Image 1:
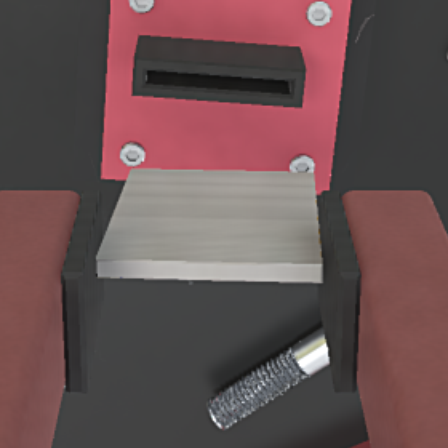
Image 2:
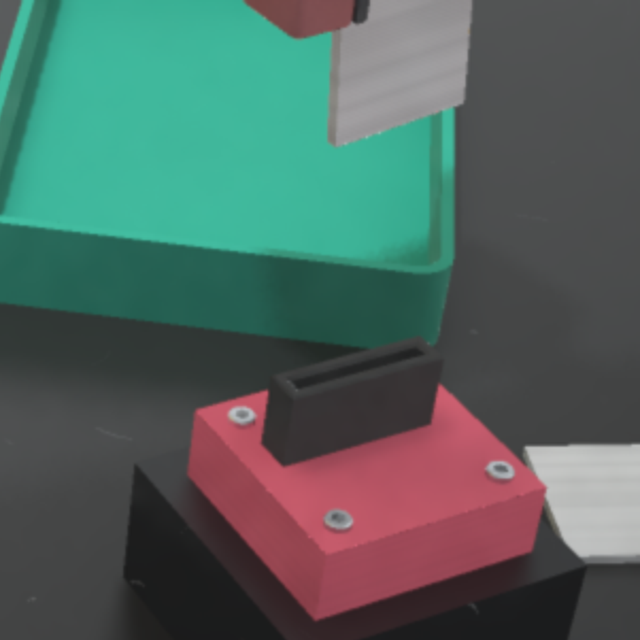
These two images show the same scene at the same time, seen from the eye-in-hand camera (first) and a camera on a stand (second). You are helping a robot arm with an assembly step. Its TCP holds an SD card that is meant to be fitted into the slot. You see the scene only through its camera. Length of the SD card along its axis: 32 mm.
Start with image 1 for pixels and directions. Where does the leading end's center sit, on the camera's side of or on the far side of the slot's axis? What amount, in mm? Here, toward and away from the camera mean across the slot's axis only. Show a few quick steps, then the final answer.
Image 1: leading end at (222, 177), slot at (218, 83)
Image 2: leading end at (396, 123), slot at (358, 365)
Let g be the gap along the axis, d the offset away from image 1's camera, and s the offset to the right in image 1
s ≈ 0.2 mm
In image 1 it looks 12.4 mm out along the axis: 0.31 g + 0.95 d = 12.4
In image 2 it looks 36.1 mm out along the axis: 0.82 g - 0.41 d + 0.4 s = 36.1
Solving: g = 43.4 mm, d = -1.1 mm
So: 1.1 mm to the camera's side

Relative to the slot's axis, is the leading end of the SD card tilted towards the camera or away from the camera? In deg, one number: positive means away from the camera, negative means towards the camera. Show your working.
If it were straight, the SD card would be seen about 23° from end-on
It's seen about 18° from end-on
Its tail end leans 23 - 18 = 5° towards the camera, so its leading end points away from the camera
So: 5

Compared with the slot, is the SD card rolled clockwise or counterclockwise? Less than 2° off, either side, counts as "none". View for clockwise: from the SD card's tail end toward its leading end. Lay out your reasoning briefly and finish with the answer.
Across its leading end, its midline runs from (131, 175) to (313, 179)
Matched to the slot, that would run from (131, 169) to (313, 186)
So it's rolled about 4° counterclockwise
So: Counterclockwise

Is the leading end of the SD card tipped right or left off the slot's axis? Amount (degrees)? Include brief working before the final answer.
Leading end at (222, 177)
30 mm back along its center line: (209, 264)
If it were straight, that would be at (224, 285)
The difference has a component of 14.8 px left
At about 9.32 px/mm, that's 14.8 / 9.32 = 1.6 mm
Its tail end leans asin(1.6 / 30) = 3° that way, so its leading end points right
So: 3° right
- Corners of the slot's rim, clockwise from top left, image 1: (146, 71), (292, 81), (290, 95), (145, 84)
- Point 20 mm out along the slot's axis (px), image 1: (219, 124)
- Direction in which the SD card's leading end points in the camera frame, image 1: [0.05, -0.23, 0.97]
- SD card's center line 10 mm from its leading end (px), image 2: (400, 61)
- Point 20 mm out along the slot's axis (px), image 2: (376, 259)
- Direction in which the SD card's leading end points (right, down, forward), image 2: [0.03, 0.80, 0.60]
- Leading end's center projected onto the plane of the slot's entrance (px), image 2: (355, 361)
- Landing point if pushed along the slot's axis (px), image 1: (219, 76)
